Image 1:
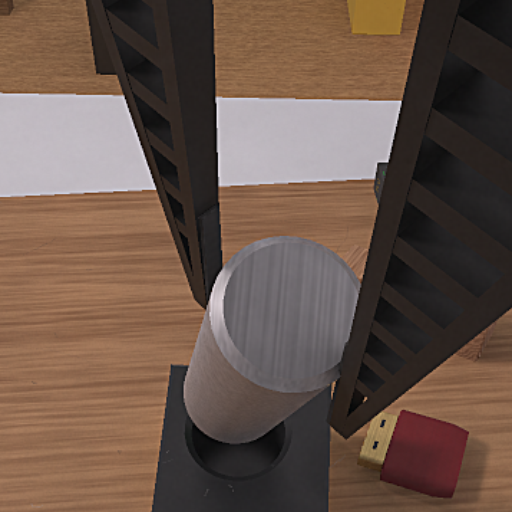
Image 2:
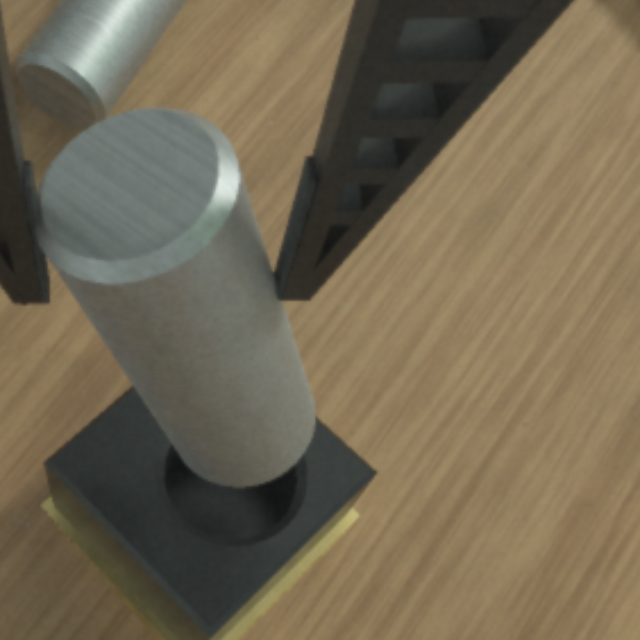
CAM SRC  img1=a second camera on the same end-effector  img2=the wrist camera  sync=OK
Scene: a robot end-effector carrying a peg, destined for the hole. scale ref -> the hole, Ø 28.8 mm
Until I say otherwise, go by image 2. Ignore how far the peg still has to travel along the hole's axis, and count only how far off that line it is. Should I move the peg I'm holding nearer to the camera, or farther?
I should move it nearer.
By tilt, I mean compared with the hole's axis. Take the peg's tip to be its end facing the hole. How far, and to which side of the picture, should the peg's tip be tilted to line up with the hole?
17° to the left
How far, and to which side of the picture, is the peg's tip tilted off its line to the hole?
17° to the right
